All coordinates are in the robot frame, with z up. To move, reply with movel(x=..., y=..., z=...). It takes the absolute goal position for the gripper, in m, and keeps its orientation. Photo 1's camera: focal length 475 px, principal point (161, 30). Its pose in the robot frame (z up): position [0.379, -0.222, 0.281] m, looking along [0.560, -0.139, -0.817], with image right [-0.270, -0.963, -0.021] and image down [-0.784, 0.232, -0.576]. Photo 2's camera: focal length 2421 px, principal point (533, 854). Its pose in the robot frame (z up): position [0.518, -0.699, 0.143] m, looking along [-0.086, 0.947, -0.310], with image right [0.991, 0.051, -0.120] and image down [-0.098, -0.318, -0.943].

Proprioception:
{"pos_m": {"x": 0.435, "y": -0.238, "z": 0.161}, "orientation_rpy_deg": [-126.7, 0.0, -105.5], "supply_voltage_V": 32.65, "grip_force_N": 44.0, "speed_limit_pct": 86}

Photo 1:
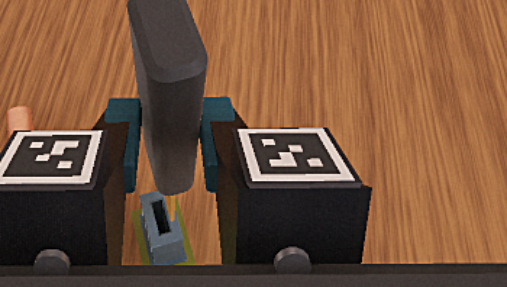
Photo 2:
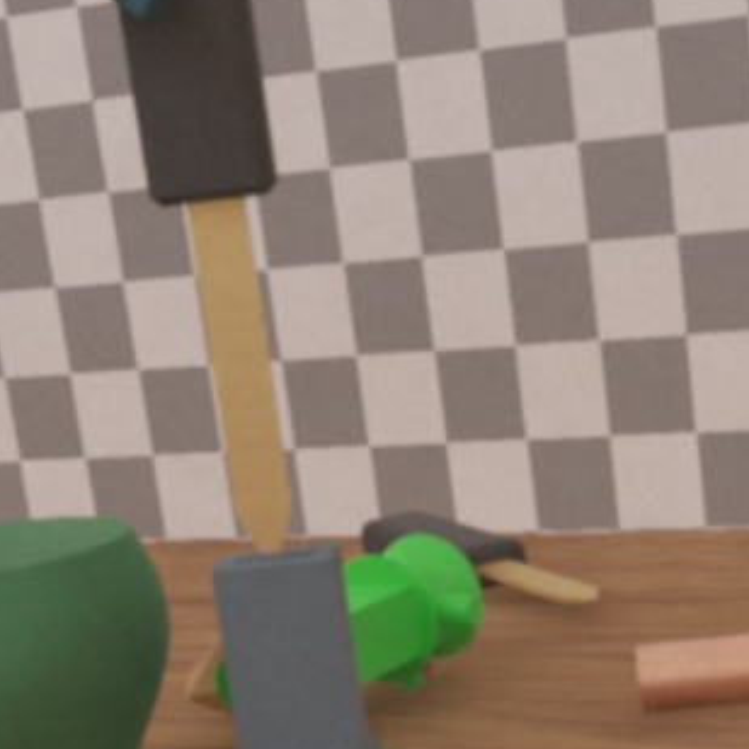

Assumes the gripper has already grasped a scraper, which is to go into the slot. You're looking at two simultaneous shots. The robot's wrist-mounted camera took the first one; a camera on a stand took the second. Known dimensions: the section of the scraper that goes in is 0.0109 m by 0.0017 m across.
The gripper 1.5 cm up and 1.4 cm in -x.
movel(x=0.421, y=-0.238, z=0.176)
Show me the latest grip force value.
44.0 N
